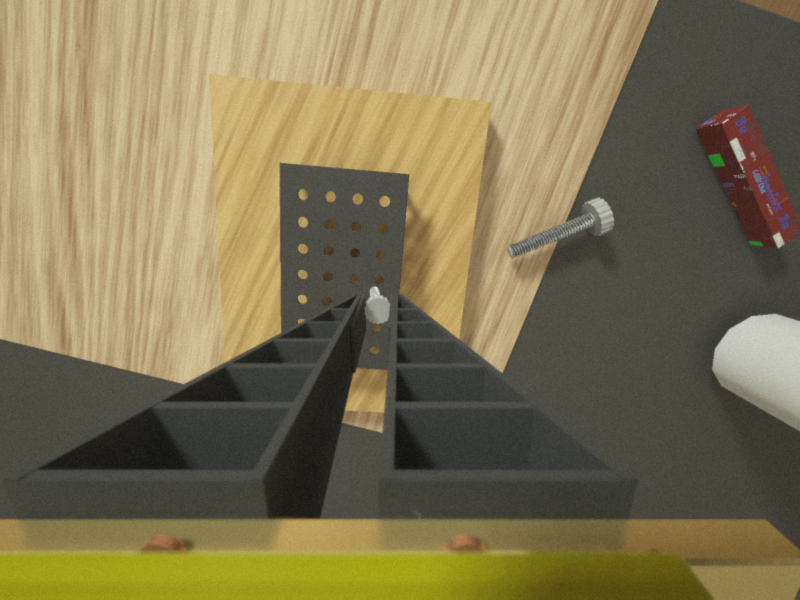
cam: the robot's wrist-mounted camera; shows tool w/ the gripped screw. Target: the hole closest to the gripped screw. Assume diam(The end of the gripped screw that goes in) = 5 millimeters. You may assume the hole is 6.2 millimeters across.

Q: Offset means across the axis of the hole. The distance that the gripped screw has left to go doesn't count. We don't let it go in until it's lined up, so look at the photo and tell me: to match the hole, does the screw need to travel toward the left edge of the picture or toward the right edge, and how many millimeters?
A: Toward the right edge, 1 mm
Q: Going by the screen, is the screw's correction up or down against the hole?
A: The correction is down on the screen.
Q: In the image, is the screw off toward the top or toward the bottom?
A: Top
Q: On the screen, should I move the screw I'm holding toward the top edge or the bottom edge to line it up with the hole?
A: bottom
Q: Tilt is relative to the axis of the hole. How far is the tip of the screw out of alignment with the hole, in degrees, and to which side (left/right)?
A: 5 degrees, left
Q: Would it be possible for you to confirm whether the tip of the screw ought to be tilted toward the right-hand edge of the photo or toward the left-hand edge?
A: It ought to be tilted toward the right-hand edge.
